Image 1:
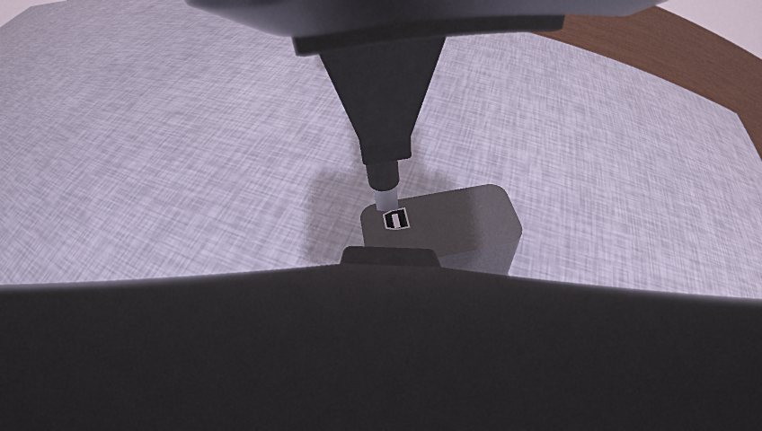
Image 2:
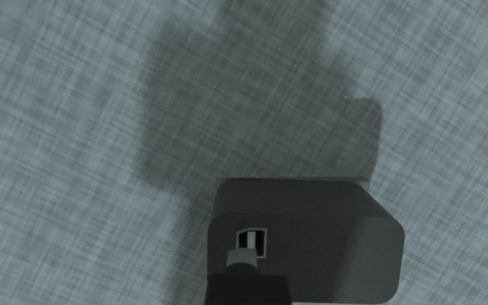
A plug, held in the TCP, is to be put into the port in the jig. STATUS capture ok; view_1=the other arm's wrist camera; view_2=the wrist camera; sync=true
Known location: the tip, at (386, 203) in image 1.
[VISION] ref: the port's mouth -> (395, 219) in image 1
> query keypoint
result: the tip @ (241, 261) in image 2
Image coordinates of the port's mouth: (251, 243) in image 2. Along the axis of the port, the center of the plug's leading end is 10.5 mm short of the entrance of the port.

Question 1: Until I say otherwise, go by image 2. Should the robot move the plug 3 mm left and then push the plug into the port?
Not yet. That move goes the wrong way. Swing the plug's tail end 2° away from the camera, pivoting on its tip. Shift the plug 3 mm right. Then slide it straight in.
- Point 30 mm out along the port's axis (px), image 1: (390, 161)
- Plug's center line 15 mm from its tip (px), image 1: (382, 172)
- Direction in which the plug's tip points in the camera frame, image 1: [0.09, 0.64, 0.76]
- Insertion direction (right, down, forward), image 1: [0.08, 0.61, 0.79]
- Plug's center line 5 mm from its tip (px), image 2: (241, 270)
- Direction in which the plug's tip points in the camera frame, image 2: [0.00, -0.18, 0.98]
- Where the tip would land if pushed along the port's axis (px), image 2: (241, 243)
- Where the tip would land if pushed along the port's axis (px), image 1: (388, 221)
